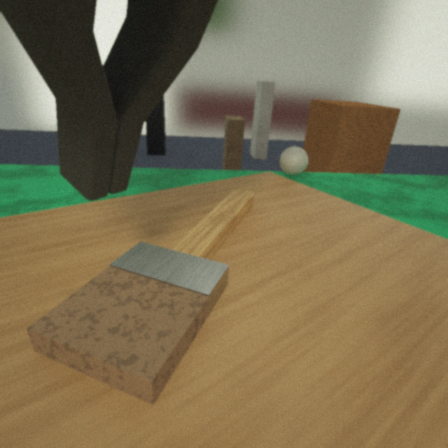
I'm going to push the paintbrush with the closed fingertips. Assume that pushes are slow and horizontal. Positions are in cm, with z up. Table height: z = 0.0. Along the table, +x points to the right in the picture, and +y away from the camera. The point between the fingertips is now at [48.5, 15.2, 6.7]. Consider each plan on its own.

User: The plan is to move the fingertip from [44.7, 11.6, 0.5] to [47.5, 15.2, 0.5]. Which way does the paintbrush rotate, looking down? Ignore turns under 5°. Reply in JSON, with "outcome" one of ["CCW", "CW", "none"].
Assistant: {"outcome": "none"}

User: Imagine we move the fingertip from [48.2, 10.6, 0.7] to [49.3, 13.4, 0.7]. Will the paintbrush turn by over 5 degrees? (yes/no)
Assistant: no

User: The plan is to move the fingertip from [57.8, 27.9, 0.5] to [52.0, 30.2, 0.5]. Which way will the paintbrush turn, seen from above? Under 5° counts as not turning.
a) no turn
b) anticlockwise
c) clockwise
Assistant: b
